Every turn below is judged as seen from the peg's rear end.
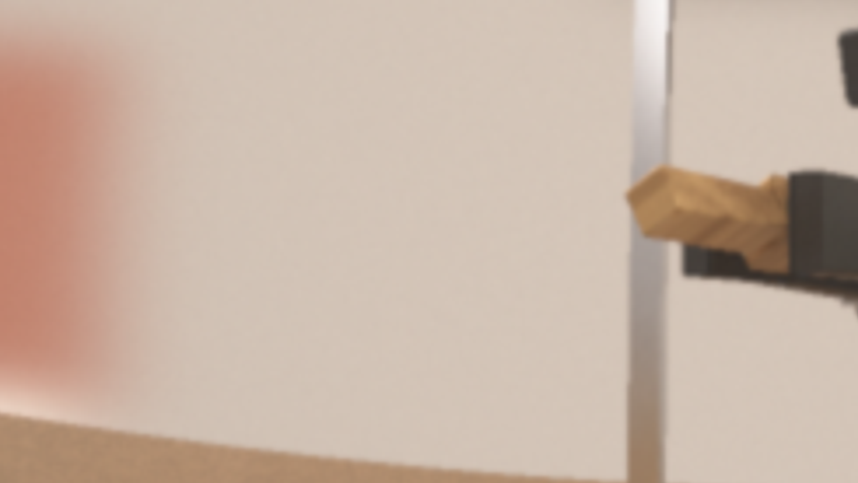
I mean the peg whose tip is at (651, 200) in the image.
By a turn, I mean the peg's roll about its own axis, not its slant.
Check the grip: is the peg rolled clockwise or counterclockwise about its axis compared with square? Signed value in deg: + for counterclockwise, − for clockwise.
-30
